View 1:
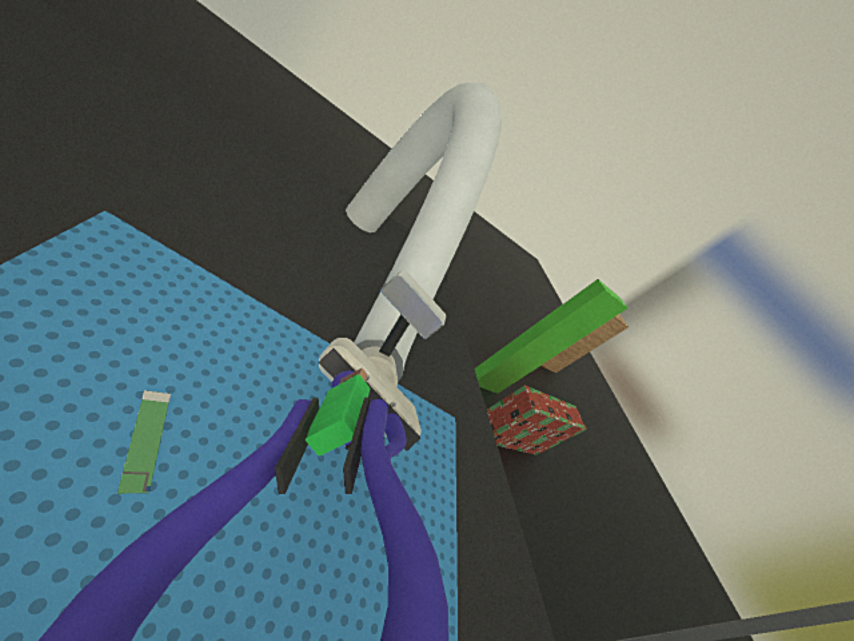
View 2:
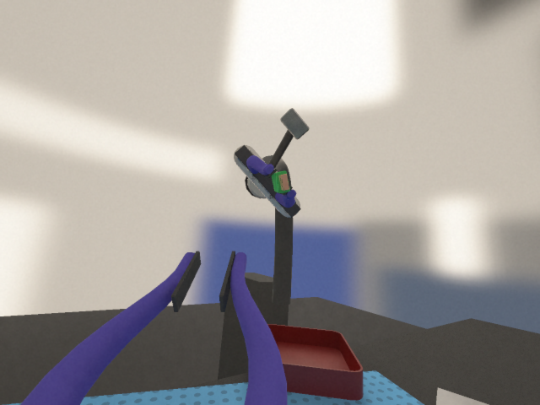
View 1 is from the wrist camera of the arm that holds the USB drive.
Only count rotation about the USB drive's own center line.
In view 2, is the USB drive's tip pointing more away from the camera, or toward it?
Toward
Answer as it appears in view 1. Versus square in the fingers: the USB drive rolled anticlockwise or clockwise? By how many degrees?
30° anticlockwise
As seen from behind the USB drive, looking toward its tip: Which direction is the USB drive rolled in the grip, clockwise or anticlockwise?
Anticlockwise
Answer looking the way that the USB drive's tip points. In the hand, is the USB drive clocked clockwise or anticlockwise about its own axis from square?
Anticlockwise
